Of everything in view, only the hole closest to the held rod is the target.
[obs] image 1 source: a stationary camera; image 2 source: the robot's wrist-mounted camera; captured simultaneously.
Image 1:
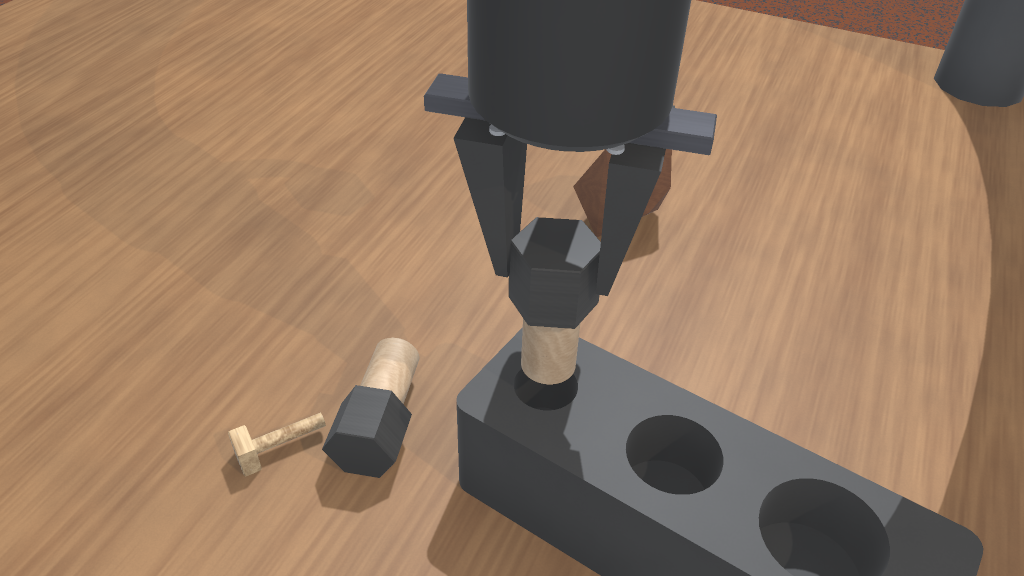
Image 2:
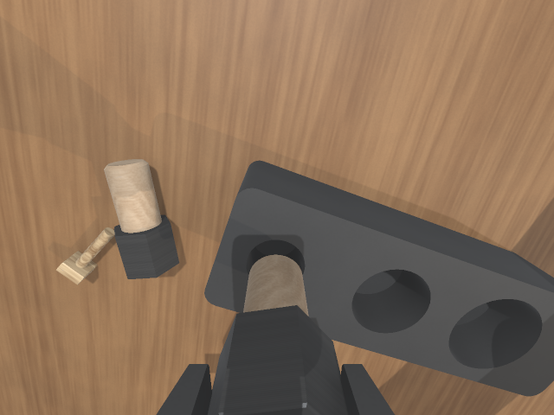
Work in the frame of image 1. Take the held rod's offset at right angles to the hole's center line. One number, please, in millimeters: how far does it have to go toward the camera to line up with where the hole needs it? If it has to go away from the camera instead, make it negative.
+1.5 mm
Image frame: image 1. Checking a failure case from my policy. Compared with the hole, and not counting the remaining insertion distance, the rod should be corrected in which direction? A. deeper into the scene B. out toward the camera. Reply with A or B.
B
